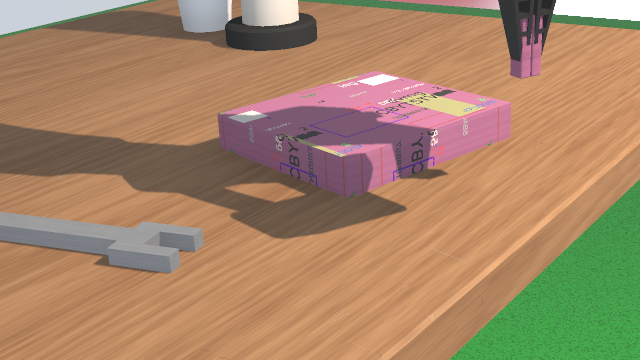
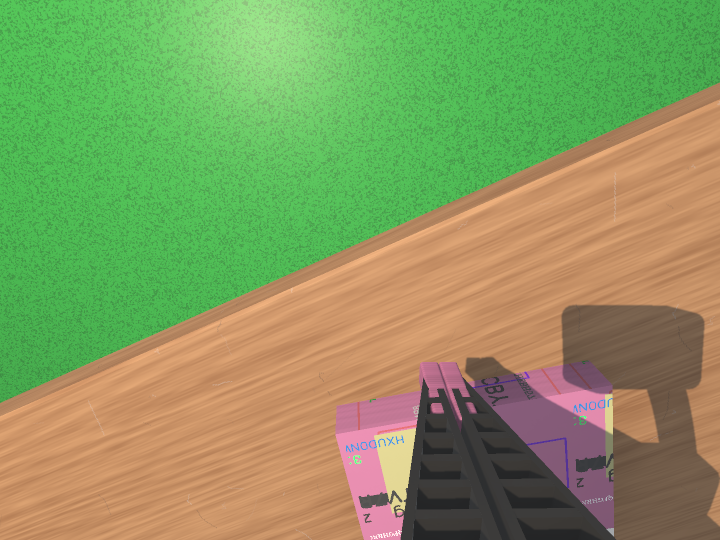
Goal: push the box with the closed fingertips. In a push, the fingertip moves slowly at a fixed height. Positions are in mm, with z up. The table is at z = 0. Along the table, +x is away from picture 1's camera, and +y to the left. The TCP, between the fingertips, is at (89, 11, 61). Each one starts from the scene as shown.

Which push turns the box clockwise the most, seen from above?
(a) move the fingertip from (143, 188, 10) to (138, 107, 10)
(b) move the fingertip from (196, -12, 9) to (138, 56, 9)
(b)

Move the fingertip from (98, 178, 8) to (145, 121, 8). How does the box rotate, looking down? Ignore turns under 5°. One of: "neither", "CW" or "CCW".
neither

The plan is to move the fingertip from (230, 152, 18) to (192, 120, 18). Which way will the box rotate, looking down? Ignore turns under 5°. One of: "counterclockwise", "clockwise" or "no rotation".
no rotation

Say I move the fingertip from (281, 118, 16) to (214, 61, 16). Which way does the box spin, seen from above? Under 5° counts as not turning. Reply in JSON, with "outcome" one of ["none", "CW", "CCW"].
{"outcome": "CW"}

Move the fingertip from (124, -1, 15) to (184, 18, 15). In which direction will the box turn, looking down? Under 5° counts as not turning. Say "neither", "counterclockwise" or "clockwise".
counterclockwise

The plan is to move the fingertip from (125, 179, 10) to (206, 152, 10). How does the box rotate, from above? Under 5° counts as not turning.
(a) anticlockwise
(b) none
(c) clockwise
c

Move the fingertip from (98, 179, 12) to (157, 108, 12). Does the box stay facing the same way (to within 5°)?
Yes.
